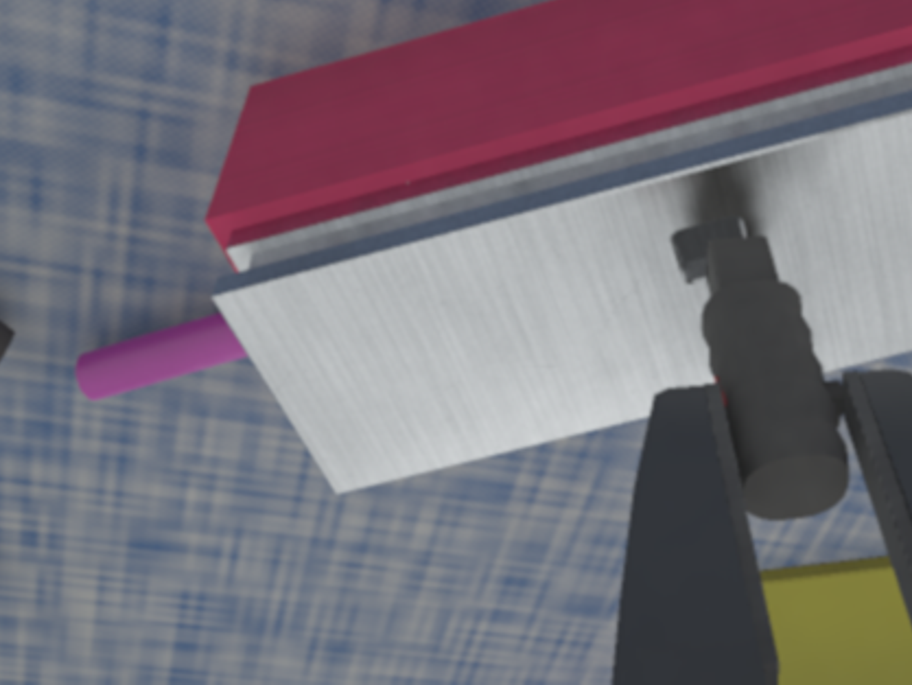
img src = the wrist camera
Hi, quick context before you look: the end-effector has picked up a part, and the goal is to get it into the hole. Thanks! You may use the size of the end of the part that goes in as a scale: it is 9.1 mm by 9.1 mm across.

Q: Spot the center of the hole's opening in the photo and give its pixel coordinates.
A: (711, 250)

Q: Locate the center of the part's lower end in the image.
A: (736, 257)

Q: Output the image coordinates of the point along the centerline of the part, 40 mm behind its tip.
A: (794, 484)

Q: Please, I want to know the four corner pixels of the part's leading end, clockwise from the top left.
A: (708, 240), (765, 234), (762, 274), (707, 280)

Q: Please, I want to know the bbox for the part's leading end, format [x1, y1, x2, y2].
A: [707, 234, 765, 280]

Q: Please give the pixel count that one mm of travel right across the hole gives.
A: 6.6

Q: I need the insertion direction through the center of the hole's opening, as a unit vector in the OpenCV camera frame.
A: [-0.08, -0.56, 0.82]

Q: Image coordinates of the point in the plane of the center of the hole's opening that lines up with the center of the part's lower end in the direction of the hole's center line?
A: (734, 253)

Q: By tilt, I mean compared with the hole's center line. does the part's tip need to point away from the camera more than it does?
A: yes

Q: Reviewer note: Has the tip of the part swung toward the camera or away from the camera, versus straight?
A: The tip has swung 6° toward the camera.

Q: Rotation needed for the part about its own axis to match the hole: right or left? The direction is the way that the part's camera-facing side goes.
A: left

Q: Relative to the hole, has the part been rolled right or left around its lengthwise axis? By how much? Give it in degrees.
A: right, 13°

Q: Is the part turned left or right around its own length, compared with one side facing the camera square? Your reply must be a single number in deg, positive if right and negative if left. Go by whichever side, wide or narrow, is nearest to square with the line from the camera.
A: 12

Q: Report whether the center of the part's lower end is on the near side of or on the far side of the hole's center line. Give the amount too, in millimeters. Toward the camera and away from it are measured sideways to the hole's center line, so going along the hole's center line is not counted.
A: far side, 2 mm

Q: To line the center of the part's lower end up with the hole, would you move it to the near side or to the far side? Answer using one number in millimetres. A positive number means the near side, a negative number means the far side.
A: 2

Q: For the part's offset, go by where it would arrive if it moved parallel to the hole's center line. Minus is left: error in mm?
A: 3 mm

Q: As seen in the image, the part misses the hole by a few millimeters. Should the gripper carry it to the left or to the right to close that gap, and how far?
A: To the left, 3 mm
